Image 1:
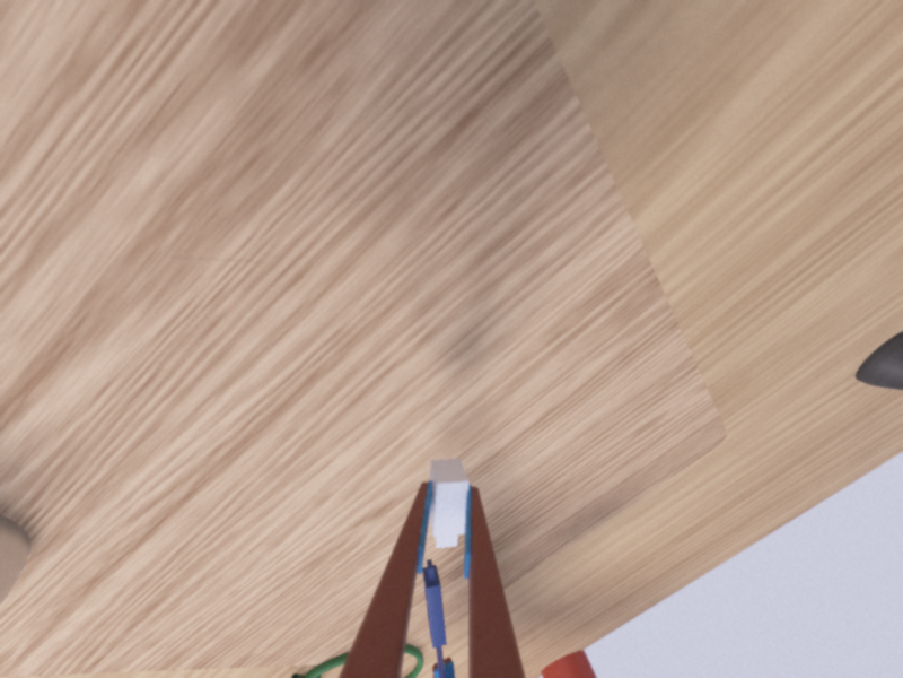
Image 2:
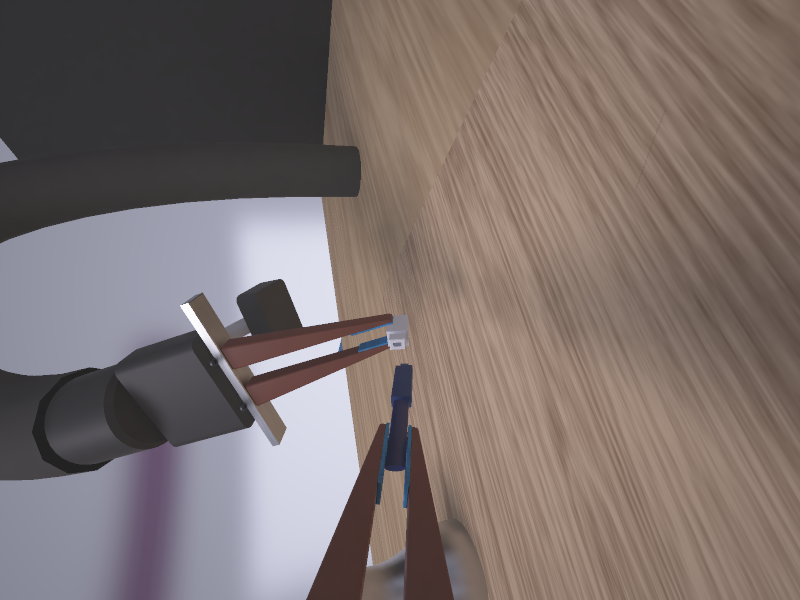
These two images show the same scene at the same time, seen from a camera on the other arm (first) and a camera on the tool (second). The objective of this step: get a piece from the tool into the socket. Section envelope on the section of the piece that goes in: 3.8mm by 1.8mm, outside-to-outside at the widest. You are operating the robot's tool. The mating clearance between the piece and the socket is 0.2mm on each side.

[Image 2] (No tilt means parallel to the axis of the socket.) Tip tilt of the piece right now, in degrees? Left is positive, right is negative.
-2.2°

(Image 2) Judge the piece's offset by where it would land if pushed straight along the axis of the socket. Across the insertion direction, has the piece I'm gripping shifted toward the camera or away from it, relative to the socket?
It has shifted away from the camera.

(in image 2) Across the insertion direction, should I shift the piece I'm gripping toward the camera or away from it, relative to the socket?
I should shift it toward the camera.

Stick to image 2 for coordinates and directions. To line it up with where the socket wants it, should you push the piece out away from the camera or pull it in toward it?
Pull in

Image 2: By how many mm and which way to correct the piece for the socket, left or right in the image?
4 mm left

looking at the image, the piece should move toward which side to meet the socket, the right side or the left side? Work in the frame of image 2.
the left side

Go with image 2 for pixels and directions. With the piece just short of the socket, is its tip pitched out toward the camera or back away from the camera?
Back away from the camera

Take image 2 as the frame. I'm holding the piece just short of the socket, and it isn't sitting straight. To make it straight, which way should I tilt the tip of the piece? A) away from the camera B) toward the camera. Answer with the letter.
B
